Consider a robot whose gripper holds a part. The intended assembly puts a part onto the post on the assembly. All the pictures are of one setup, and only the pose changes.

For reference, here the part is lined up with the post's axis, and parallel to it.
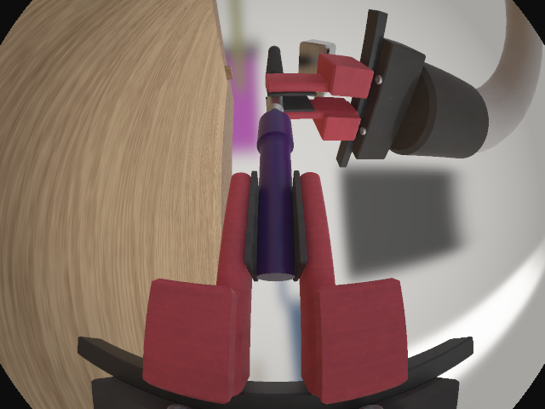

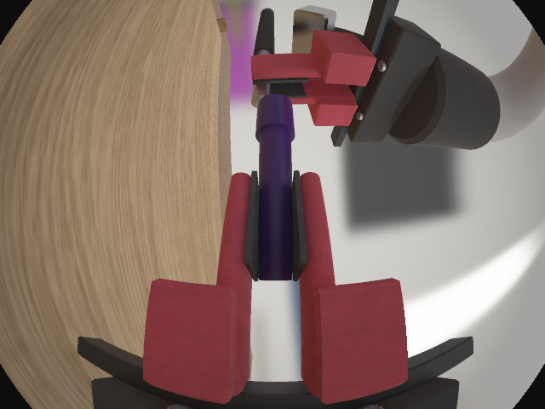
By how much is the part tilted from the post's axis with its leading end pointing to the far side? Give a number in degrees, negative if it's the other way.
0
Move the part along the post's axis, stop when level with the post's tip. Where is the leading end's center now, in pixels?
x=274, y=98

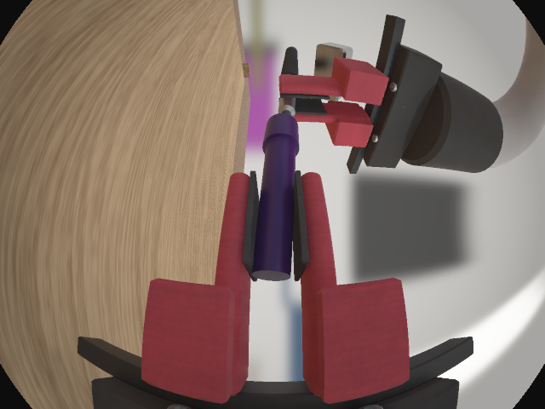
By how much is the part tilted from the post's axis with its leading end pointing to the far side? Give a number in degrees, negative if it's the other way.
2
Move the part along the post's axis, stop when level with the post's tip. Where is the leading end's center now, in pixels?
x=283, y=116

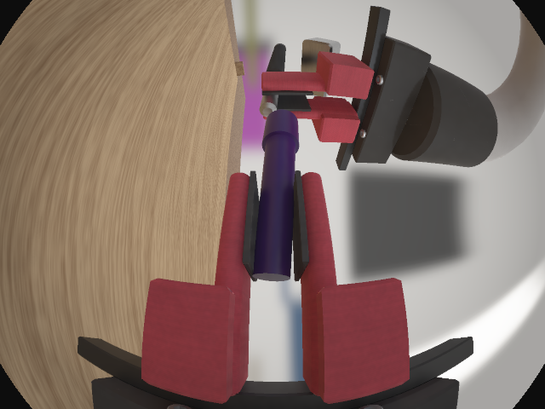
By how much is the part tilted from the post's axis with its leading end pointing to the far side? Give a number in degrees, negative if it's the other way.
0
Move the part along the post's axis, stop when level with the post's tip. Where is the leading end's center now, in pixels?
x=282, y=114

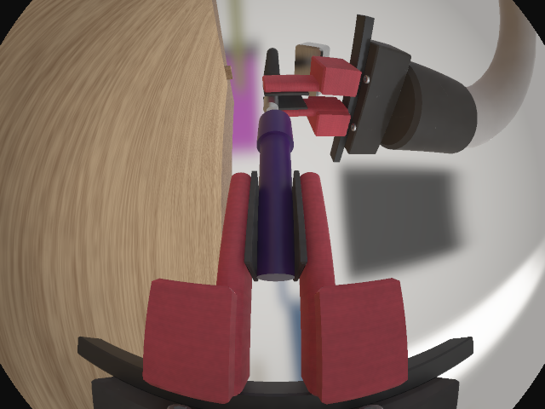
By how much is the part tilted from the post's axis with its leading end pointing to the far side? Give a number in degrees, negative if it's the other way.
-1
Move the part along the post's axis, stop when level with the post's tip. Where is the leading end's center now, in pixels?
x=274, y=102
